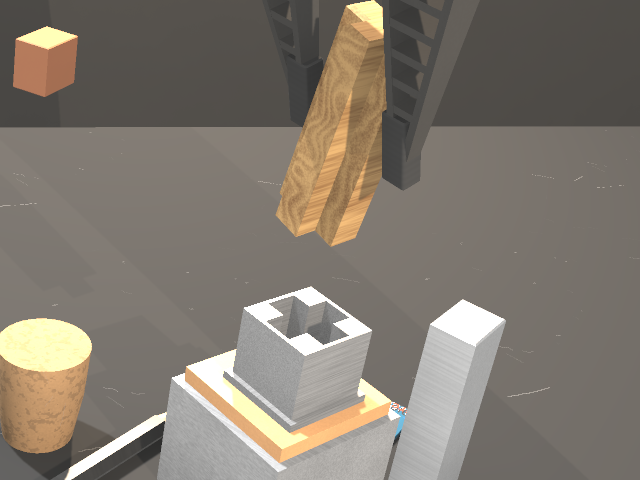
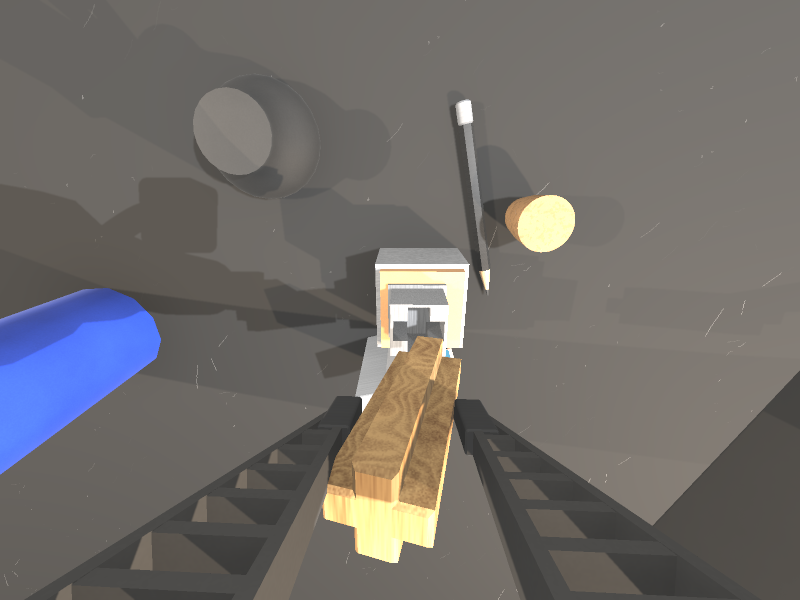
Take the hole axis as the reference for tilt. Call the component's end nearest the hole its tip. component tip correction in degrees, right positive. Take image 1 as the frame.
7.7

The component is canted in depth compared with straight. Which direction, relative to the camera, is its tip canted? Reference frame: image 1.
Away from the camera

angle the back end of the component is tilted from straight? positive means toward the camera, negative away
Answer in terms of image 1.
+12.6°

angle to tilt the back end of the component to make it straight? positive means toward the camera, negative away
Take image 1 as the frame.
-12.6°

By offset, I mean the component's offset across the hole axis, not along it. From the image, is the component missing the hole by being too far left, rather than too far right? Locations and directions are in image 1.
Yes
